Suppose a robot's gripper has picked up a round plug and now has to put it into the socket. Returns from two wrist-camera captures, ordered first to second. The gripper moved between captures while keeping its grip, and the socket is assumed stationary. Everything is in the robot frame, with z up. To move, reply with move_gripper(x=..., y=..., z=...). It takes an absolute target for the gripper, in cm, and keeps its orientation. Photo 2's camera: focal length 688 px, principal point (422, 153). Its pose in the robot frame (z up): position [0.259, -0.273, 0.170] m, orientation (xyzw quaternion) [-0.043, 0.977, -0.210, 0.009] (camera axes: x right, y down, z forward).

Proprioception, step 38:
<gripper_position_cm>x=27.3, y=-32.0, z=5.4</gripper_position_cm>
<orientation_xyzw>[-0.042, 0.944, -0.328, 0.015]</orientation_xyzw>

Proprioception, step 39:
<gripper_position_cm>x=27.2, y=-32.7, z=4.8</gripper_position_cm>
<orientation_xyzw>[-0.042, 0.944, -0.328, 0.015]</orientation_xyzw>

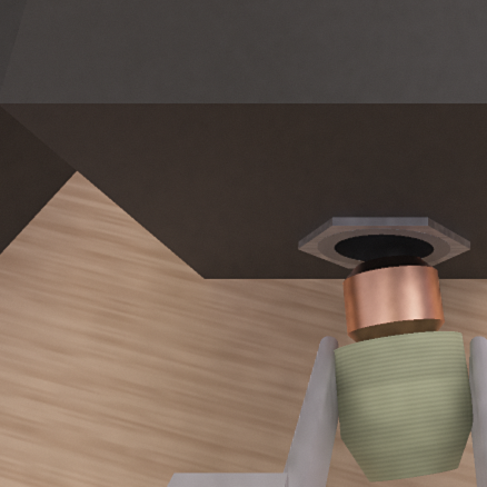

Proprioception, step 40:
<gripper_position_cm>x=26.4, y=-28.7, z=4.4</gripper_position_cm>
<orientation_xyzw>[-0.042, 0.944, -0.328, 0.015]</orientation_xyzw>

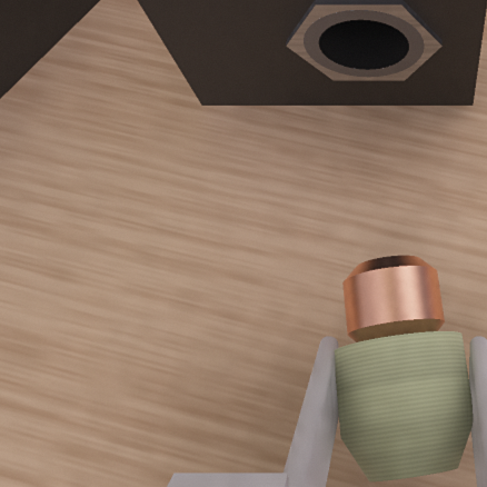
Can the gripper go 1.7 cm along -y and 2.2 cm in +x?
move_gripper(x=28.6, y=-30.4, z=4.4)
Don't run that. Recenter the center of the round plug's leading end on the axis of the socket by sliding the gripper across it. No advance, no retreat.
move_gripper(x=26.9, y=-28.7, z=5.0)
